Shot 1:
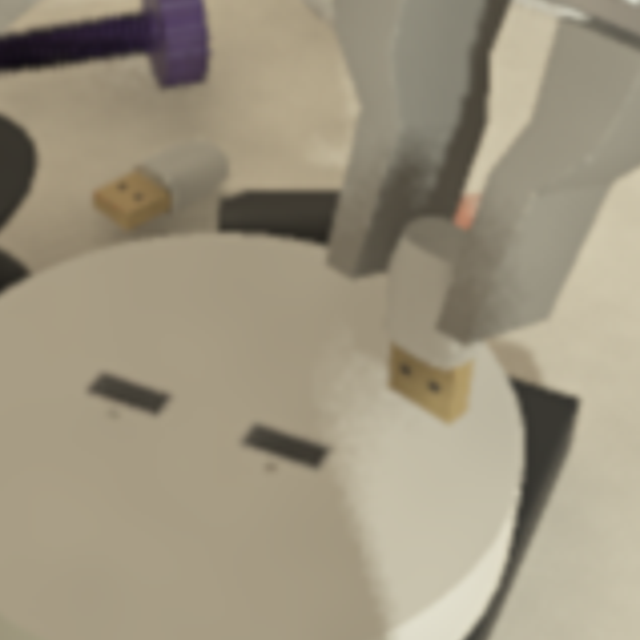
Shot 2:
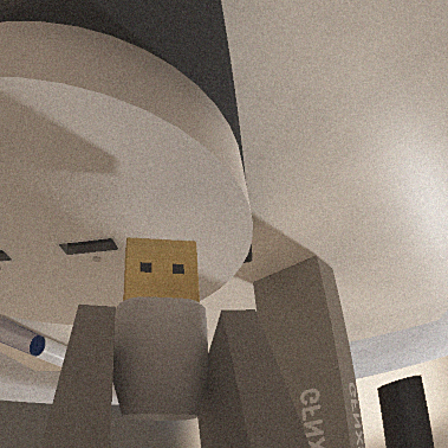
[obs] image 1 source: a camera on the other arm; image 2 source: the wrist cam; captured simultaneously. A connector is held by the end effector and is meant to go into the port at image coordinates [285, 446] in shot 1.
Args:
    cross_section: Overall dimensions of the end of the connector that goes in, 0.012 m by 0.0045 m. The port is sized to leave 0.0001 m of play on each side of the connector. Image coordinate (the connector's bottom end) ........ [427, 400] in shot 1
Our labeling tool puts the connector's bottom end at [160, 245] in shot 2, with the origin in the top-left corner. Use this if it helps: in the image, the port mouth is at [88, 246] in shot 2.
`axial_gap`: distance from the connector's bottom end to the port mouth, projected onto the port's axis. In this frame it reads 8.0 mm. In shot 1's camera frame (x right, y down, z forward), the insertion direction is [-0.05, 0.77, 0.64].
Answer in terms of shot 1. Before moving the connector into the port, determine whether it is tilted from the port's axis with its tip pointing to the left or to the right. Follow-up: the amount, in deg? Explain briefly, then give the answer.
Tip at [427, 400]
20 mm back along its center line: [437, 293]
If it were straight, that would be at [438, 293]
The difference has a component of 1.2 px to the left
At about 7.27 px/mm, that's 1.2 / 7.27 = 0.2 mm
Its back end leans asin(0.2 / 20) = 1° that way, so its tip points to the right
Answer: Right, 1°

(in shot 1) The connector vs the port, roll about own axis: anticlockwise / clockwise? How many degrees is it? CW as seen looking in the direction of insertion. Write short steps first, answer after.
Across its tip, its midline runs from [395, 380] to [459, 419]
Matched to the port, that would run from [389, 388] to [465, 411]
So it's rolled about 19° clockwise
Answer: Clockwise, 19°

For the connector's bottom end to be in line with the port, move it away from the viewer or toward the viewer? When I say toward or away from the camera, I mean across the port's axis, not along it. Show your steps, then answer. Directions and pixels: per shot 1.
Shot 1: tip at [427, 400], port at [285, 446]
Shot 2: tip at [160, 245], port at [88, 246]
Let g be the gap along the axis, d the offset away from shot 1's camera, and s the offset to the right in shot 1
s ≈ 20.3 mm
In shot 1 it looks 7.2 mm out along the axis: 0.71 g + 0.71 d - 0.05 s = 7.2
In shot 2 it looks -1.5 mm out along the axis: 0.86 g - 0.37 d - 0.35 s = -1.5
Solving: g = 8.0 mm, d = 3.5 mm
Answer: Toward
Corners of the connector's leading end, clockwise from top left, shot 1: [386, 388], [405, 373], [468, 411], [449, 427]
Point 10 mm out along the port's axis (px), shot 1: [286, 397]
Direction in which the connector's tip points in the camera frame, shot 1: [-0.04, 0.77, 0.64]
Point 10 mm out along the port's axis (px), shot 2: [84, 288]
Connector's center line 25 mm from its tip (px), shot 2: [160, 388]
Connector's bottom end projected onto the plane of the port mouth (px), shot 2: [159, 208]
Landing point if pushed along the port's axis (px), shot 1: [422, 438]
